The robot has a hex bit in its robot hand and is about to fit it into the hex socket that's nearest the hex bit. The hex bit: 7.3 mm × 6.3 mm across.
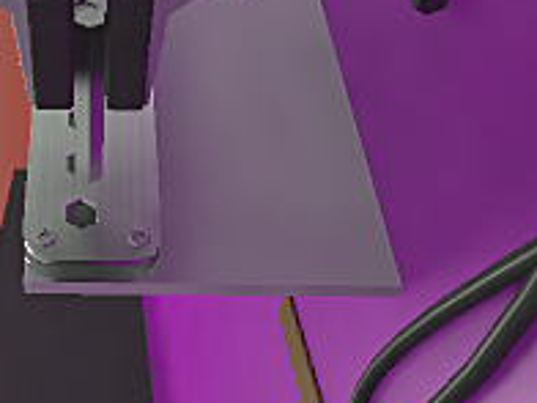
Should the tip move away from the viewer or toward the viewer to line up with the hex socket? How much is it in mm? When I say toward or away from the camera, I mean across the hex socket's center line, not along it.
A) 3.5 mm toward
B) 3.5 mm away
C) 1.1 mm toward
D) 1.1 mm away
A
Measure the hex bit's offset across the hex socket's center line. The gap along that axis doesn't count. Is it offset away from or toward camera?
Away
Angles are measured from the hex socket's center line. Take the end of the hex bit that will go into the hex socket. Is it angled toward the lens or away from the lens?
Toward the lens
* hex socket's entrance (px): [81, 213]
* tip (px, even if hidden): [89, 173]
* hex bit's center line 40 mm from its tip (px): [89, 36]
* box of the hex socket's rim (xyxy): [67, 200, 95, 226]
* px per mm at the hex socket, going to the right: 4.1
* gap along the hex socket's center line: 11.8 mm
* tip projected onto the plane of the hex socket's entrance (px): [88, 201]
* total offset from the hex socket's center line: 3.9 mm
